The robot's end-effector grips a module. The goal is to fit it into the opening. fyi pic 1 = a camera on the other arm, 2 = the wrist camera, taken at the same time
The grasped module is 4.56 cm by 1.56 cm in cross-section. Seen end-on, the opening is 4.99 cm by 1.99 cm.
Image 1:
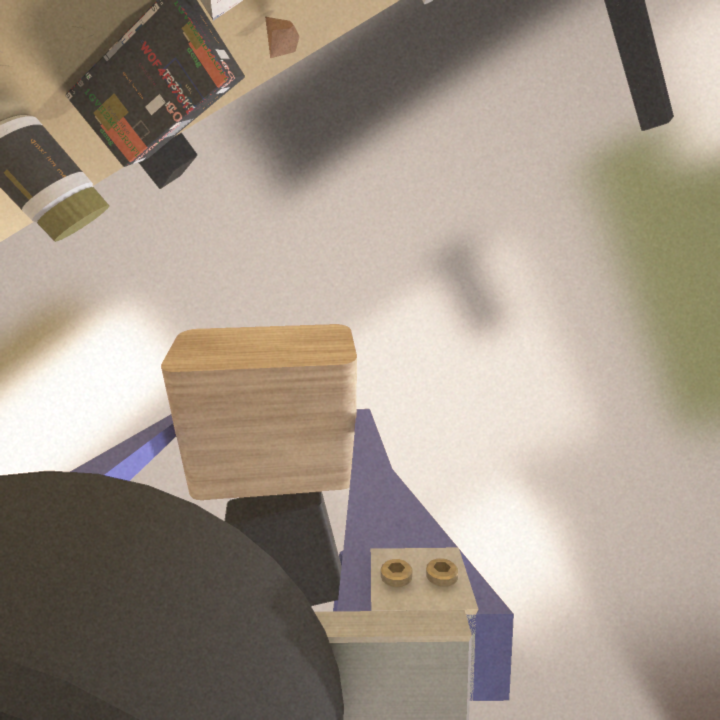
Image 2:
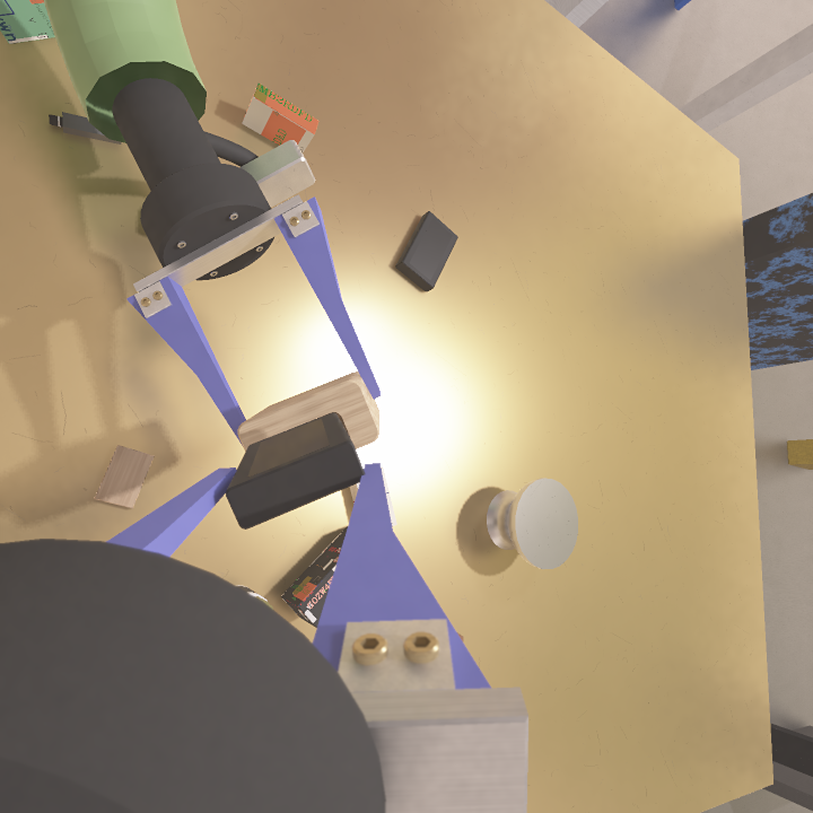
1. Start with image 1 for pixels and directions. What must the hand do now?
Tilt the module's tail end 9° to the left, pivoting on its leading end. Shift the module 2.3 mm to the left and 4.8 mm away from the viewer. Then push it straight in.

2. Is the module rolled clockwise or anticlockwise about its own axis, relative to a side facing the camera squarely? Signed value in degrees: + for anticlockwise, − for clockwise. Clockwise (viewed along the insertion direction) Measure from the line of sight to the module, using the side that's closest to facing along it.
15

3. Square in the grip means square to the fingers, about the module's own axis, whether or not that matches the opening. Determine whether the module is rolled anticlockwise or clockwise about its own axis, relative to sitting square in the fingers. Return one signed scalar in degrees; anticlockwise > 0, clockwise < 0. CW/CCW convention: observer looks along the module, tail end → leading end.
18
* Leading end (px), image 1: (273, 501)
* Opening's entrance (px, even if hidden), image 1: (263, 461)
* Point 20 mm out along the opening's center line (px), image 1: (267, 493)
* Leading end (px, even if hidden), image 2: (297, 442)
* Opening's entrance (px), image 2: (302, 444)
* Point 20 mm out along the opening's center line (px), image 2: (295, 453)
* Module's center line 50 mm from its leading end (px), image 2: (297, 466)
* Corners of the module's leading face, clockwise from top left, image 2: (248, 446), (334, 413), (345, 439), (259, 473)
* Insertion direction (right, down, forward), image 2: [-0.06, -0.13, 0.99]
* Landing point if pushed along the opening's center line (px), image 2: (304, 434)
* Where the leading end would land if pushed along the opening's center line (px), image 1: (269, 467)

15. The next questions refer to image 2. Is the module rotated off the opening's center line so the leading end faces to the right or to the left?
Left

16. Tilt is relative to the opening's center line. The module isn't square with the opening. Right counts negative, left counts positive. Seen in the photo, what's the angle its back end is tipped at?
-9°

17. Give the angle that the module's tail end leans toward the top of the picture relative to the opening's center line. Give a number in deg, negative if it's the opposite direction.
1

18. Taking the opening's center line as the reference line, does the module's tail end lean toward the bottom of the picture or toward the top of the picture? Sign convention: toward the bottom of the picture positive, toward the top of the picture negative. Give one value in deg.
-1
